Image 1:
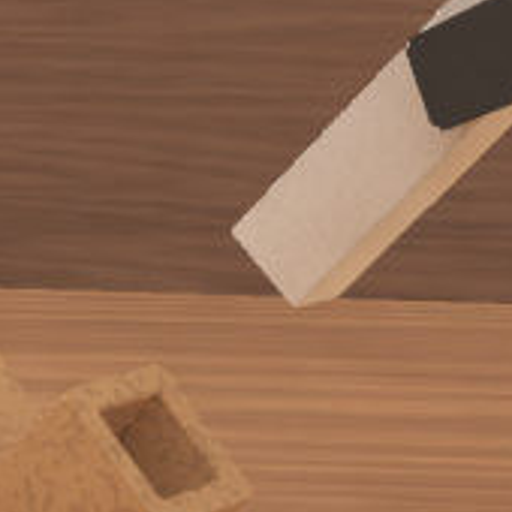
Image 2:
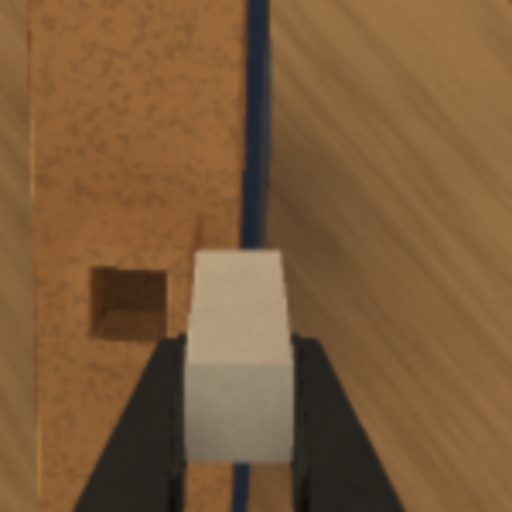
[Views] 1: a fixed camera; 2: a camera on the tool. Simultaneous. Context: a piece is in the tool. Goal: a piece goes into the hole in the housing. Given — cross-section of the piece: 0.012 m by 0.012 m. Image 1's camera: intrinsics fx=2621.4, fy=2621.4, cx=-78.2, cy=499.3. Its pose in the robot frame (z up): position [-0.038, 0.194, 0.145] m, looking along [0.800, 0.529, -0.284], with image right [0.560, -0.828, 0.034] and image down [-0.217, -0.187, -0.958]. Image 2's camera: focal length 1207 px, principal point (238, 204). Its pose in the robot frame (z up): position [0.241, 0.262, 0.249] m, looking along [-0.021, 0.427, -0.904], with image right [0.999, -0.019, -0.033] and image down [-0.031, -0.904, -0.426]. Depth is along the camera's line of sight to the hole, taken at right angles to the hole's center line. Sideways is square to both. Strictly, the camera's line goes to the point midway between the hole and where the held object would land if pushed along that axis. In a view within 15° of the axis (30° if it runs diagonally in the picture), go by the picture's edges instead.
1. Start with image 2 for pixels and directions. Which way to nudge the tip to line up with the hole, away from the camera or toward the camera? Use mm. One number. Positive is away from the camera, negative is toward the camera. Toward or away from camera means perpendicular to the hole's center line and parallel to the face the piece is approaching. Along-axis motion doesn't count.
15

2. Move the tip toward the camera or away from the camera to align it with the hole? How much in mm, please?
away, 15 mm

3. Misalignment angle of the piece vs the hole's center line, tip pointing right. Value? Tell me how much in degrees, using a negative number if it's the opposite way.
-3

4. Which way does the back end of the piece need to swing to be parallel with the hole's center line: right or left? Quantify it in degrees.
left, 3 deg

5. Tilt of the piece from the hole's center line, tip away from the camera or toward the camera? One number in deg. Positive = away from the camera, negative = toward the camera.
3

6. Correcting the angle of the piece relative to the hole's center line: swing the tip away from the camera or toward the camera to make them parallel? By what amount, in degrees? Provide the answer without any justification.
toward, 3 deg
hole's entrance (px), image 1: (161, 443)
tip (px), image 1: (285, 263)
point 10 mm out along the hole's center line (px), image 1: (215, 391)
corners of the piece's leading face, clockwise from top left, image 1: (229, 230), (277, 220), (341, 295), (294, 308)
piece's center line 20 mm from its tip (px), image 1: (400, 145)
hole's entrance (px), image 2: (128, 306)
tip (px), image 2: (238, 290)
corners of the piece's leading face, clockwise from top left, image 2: (196, 250), (280, 250), (280, 329), (197, 329)
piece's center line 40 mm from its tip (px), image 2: (238, 406)
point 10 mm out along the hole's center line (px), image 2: (117, 331)
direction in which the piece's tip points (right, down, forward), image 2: [0.00, -0.26, 0.97]
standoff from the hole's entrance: 16 mm
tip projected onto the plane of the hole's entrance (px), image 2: (246, 252)
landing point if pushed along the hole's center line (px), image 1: (200, 348)
